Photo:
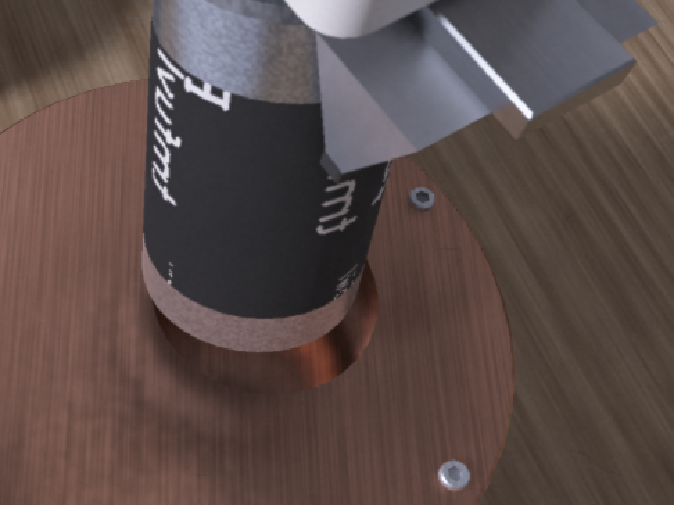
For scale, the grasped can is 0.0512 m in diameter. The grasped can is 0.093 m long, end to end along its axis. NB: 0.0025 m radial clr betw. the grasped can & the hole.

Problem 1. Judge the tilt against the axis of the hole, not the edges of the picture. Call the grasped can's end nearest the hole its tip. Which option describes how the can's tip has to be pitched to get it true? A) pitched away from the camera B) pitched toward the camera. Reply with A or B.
A

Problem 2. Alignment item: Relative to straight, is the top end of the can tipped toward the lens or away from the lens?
The top end is tipped 11° away from the lens.

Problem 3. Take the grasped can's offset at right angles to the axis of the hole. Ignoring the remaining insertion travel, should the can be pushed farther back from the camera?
Yes.

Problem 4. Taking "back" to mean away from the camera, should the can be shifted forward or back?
back

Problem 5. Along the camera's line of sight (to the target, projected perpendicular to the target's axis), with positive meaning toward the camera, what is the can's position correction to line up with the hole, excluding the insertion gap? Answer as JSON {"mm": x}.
{"mm": -2.5}

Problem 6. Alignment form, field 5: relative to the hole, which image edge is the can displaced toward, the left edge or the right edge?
Left edge

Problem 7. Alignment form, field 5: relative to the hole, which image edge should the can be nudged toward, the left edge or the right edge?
Right edge

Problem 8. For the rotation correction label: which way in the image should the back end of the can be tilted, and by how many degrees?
Right, 4°

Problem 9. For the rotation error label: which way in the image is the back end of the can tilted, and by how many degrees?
Left, 4°
